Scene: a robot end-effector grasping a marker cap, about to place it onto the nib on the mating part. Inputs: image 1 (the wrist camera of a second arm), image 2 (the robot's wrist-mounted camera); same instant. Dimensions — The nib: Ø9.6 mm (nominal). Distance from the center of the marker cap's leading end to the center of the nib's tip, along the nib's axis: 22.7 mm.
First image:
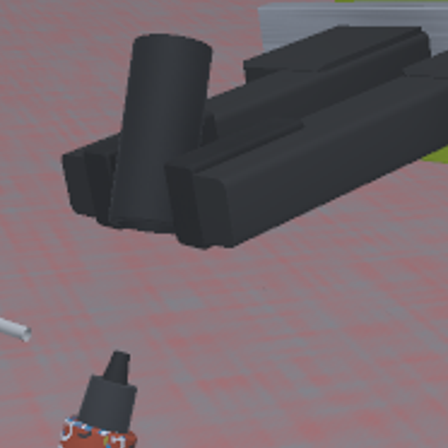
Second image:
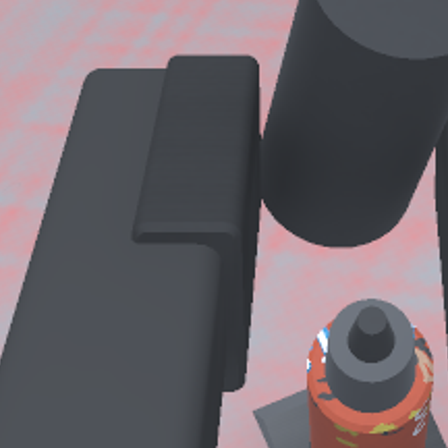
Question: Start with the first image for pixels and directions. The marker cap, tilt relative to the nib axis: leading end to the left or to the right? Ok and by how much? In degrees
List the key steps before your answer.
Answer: Leading end at (148,226)
30 mm back along its center line: (171,59)
If it were straight, that would be at (193,59)
The difference has a component of 21.6 px to the left
At about 5.73 px/mm, that's 21.6 / 5.73 = 3.8 mm
Its back end leans asin(3.8 / 30) = 7° that way, so its leading end points to the right
Final answer: 7 degrees right
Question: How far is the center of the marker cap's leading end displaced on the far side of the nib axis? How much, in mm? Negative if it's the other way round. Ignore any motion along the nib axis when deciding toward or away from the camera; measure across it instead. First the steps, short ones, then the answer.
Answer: The first image: leading end at (148,226), nib at (122,352)
The second image: leading end at (334,175), nib at (372,320)
Let g be the gap along the axis, d the offset away from the first image's camera, and s the offset to the right in the first image
s ≈ -1.3 mm
In the first image it looks 22.2 mm out along the axis: 1.0 g + 0.07 d = 22.2
In the second image it looks -3.8 mm across the axis (right is positive): 0.79 d - 0.61 s = -3.8
Solving: g = 22.6 mm, d = -5.8 mm
Final answer: -5.8
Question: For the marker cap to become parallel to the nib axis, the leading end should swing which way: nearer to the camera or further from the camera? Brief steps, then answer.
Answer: If it were straight, the marker cap would be seen about 92° from end-on
It's seen about 98° from end-on
Its back end leans 98 - 92 = 6° further from the camera, so its leading end points nearer to the camera
Final answer: further
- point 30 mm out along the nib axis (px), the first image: (165,190)
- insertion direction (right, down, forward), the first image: [-0.26, 0.97, 0.04]
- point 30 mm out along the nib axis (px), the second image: (376,189)
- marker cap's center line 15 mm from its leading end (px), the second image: (363,91)
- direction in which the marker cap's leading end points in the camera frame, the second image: [-0.17, 0.57, 0.80]
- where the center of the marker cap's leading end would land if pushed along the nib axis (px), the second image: (335,274)
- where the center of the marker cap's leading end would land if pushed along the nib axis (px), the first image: (114,352)
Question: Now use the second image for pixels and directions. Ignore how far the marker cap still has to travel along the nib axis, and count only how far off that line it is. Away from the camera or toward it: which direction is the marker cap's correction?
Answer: Toward the camera.
